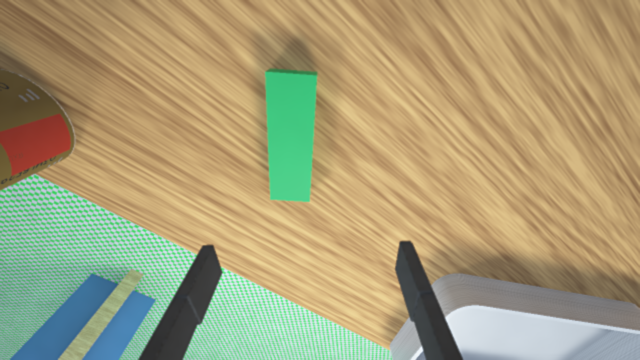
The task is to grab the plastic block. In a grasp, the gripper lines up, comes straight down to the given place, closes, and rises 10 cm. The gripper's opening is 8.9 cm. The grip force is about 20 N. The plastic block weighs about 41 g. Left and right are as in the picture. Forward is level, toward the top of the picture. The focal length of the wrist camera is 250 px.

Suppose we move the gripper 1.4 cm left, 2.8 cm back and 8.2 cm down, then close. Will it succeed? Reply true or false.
false

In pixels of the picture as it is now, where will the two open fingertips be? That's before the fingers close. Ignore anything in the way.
[243, 206] and [349, 204]

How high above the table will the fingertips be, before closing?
0.3 cm

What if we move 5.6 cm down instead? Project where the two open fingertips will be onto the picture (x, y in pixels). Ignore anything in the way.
[247, 196] and [375, 193]

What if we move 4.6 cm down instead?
[243, 204] and [378, 201]

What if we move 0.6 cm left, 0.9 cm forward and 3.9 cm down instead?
[228, 199] and [372, 196]

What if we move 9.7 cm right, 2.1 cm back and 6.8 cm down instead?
[379, 210] and [494, 207]

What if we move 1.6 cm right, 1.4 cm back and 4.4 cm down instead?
[268, 223] and [400, 220]

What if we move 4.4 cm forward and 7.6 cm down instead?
[245, 126] and [377, 122]

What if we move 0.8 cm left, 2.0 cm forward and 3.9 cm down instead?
[221, 184] and [371, 180]

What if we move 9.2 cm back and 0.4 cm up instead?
[244, 359] and [376, 357]
